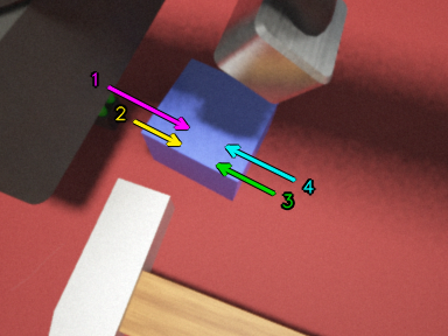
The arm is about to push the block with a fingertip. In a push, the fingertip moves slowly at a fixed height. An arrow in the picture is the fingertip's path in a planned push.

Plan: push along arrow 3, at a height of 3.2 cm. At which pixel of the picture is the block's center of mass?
(212, 130)

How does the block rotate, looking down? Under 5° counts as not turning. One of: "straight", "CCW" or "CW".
CW
